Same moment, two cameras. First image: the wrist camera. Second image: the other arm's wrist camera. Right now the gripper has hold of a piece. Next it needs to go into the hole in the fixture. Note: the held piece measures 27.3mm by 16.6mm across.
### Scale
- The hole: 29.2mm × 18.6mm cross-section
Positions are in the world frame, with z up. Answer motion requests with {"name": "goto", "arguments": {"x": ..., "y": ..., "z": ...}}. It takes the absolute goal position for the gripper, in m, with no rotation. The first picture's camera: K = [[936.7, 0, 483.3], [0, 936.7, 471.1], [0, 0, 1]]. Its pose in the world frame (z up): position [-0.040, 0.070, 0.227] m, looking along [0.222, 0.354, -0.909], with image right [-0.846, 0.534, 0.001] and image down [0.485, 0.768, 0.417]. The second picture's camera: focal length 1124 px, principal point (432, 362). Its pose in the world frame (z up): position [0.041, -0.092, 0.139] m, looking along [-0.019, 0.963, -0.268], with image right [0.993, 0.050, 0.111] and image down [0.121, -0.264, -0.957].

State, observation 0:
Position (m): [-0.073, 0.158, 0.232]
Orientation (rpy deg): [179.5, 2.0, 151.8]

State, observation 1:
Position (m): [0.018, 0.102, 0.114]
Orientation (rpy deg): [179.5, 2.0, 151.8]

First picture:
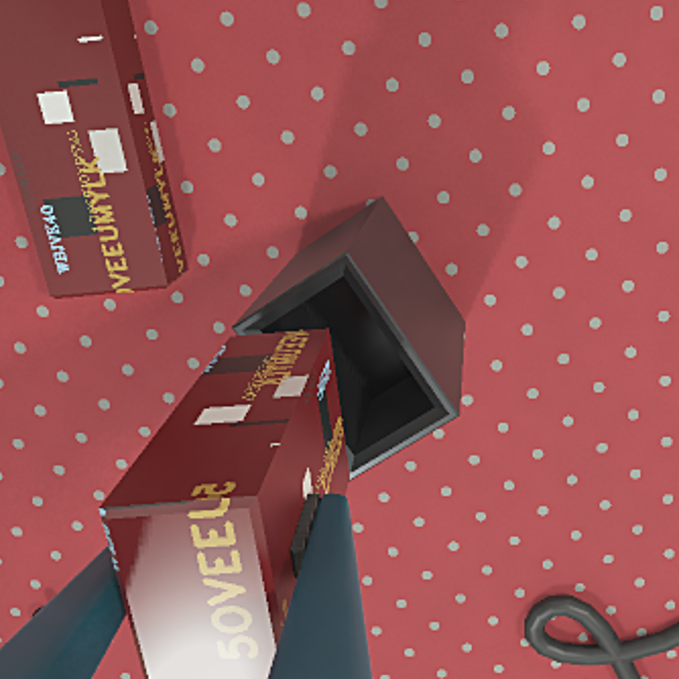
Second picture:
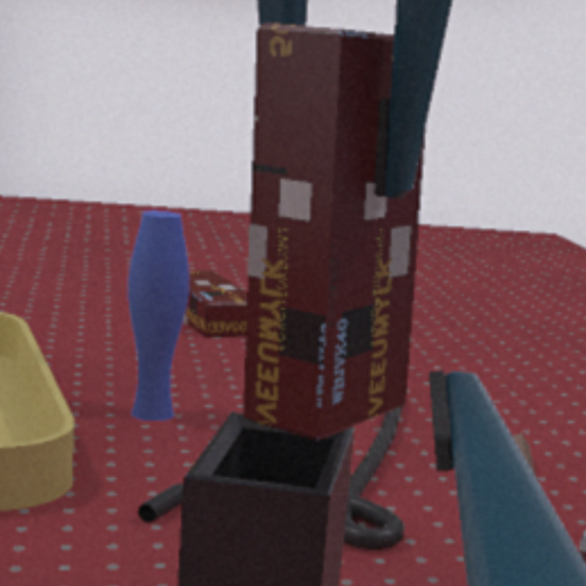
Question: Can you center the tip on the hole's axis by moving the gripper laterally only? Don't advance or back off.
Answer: {"name": "goto", "arguments": {"x": 0.009, "y": 0.104, "z": 0.114}}
